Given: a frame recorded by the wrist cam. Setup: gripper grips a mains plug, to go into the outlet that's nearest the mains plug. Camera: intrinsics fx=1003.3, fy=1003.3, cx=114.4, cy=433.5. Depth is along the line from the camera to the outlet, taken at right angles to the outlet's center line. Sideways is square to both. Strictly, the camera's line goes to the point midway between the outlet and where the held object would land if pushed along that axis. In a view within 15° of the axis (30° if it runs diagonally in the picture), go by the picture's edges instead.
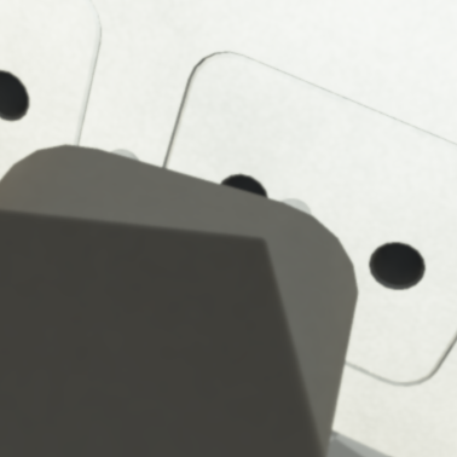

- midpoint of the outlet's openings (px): (318, 232)

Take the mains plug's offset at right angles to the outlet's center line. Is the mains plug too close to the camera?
Yes.
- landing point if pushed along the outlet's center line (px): (226, 163)
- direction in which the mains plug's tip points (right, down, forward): [0.28, -0.62, 0.74]
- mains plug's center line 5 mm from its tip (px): (197, 211)
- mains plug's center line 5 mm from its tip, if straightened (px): (192, 212)
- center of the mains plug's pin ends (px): (207, 190)
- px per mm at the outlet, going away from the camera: 7.8

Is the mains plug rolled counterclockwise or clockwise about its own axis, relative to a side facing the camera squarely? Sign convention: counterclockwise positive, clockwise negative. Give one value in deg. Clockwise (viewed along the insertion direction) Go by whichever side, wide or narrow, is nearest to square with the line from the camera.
11

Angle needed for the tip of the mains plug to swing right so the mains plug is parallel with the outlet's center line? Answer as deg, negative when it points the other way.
5

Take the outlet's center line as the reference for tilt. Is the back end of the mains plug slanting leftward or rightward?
It slants rightward.

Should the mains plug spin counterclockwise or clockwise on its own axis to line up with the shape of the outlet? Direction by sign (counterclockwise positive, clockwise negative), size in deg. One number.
-5

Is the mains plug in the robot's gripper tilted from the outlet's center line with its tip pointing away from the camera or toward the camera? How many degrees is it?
away, 5 degrees

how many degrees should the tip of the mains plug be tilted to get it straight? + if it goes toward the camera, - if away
+5°
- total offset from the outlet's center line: 13.1 mm
